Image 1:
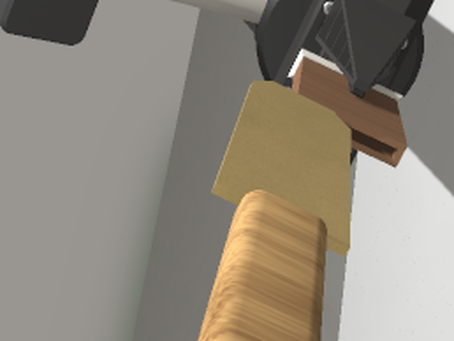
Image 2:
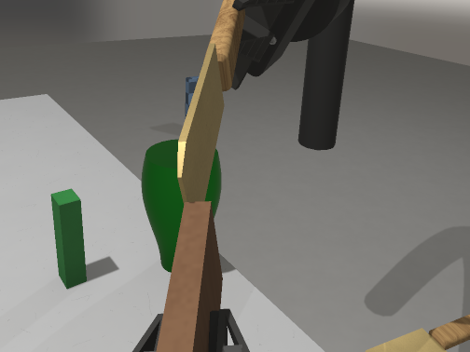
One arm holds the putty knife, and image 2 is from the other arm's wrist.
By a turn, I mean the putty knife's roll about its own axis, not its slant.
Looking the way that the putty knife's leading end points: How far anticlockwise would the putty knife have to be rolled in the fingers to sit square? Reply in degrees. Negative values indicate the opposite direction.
31
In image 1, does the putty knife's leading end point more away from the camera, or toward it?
Away
